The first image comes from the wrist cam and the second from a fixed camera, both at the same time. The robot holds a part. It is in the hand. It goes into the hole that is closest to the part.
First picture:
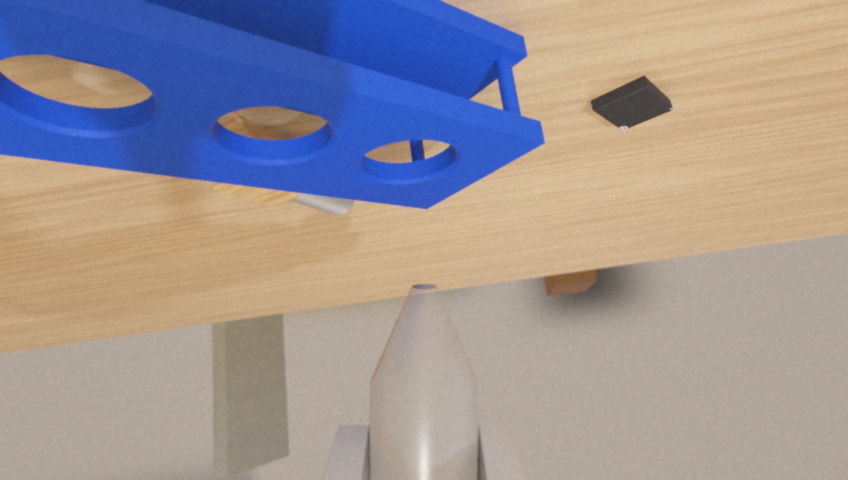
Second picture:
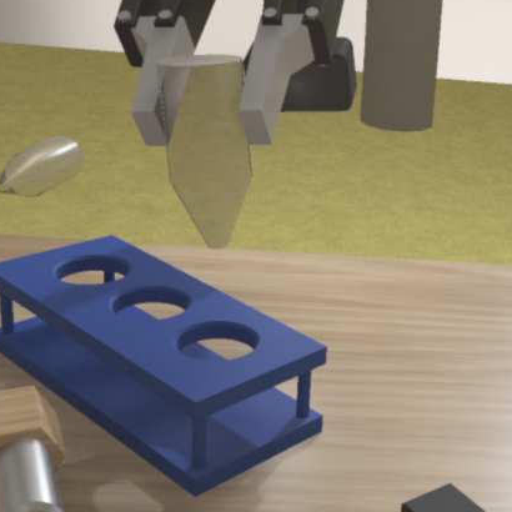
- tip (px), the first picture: (424, 286)
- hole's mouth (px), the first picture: (409, 164)
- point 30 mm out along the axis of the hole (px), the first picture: (421, 261)
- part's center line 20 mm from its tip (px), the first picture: (424, 359)
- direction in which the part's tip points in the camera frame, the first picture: [0.00, -0.95, 0.31]
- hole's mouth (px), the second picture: (216, 339)
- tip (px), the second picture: (218, 245)
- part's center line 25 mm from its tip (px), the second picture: (211, 177)
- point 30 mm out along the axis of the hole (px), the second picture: (217, 265)
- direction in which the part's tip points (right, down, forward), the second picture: [0.02, 0.96, 0.29]
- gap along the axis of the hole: 37.3 mm
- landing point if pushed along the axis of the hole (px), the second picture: (216, 339)
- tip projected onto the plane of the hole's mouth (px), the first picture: (408, 163)
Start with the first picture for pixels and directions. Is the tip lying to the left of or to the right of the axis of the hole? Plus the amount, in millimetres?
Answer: 0.0 mm
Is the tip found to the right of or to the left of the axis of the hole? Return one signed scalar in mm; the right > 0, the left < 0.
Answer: 0.0
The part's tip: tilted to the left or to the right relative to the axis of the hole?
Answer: right
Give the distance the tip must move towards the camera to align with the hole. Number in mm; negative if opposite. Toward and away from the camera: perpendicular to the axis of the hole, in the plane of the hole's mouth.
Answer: -0.3
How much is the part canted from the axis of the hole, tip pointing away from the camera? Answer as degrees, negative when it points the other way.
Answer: 2
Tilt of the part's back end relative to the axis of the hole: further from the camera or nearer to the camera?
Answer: nearer
